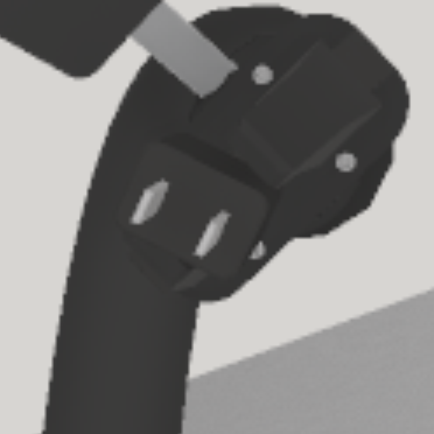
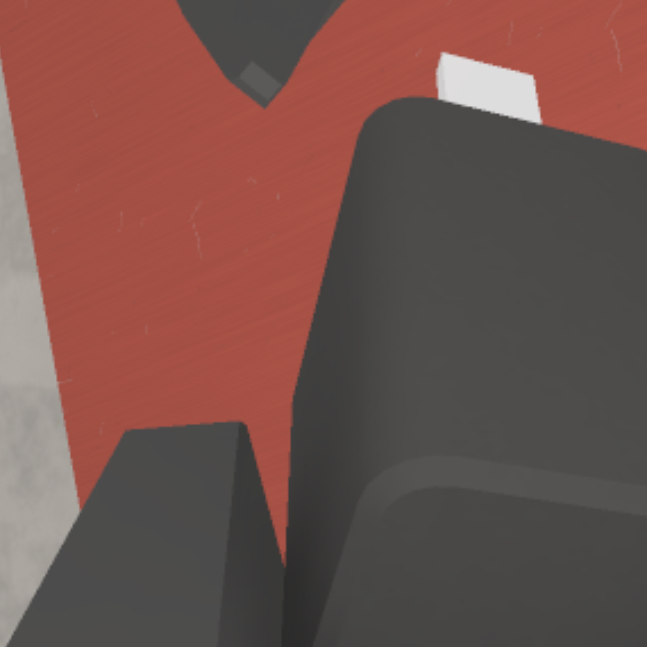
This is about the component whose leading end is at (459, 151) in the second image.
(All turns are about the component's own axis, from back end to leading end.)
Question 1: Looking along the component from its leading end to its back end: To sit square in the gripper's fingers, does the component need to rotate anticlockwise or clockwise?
Clockwise

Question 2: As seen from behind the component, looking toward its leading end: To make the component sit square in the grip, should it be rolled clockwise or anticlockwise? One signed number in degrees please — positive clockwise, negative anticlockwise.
-20

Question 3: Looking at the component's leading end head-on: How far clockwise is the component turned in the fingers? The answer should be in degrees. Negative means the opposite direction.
-20

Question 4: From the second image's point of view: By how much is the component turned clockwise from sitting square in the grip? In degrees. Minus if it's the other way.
20
